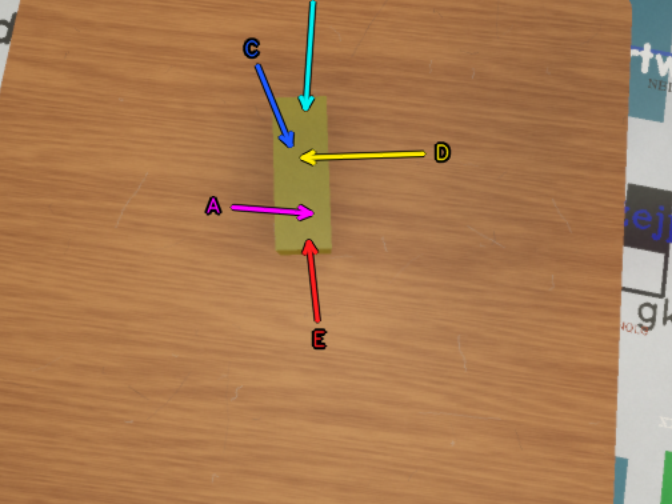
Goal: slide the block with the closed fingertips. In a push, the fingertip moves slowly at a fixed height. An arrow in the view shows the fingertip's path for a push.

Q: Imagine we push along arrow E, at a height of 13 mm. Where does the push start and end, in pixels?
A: From (317, 320) to (308, 242)

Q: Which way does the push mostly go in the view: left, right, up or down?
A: up

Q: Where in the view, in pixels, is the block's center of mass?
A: (302, 178)

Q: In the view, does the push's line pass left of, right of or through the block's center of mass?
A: Through it

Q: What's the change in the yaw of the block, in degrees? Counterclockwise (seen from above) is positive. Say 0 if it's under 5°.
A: 0
